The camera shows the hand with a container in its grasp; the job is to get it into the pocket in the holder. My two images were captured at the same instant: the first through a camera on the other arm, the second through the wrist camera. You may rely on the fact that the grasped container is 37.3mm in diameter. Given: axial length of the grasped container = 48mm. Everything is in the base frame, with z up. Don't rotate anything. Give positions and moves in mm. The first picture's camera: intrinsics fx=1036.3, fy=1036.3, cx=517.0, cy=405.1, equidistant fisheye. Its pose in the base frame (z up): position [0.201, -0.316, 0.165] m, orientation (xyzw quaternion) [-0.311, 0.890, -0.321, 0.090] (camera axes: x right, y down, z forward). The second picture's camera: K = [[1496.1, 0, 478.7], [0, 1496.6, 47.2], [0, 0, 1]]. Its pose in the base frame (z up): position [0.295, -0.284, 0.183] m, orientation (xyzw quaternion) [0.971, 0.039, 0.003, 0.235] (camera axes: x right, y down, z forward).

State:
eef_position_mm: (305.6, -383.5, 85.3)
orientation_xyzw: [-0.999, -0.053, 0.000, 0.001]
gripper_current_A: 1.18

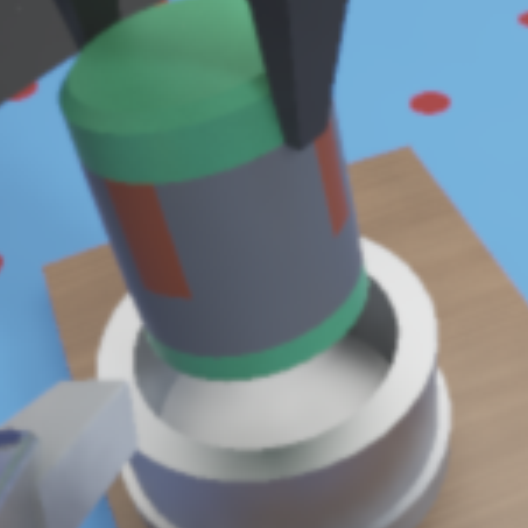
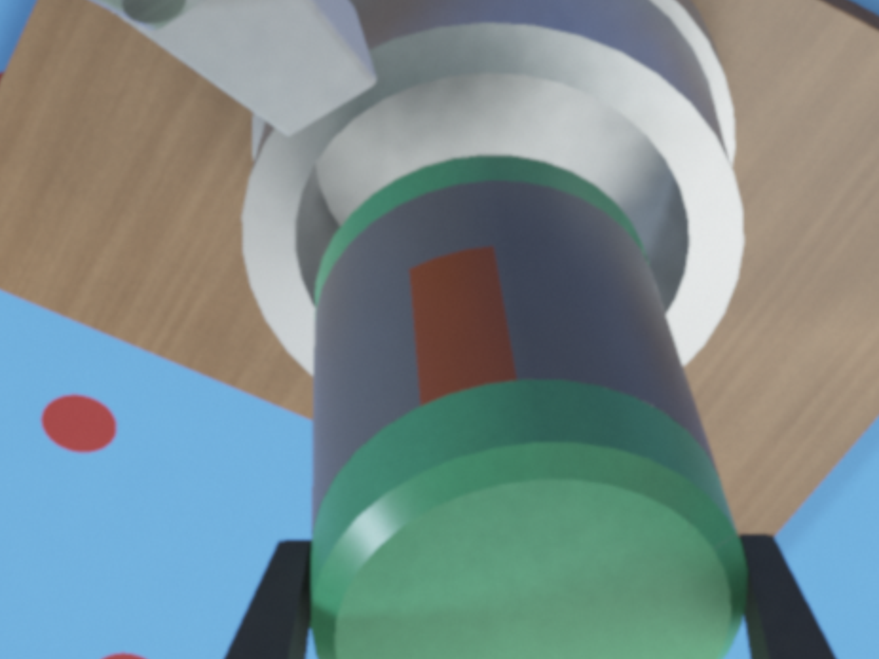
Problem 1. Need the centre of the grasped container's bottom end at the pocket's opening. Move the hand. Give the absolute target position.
(306.8, -384.2, 76.1)
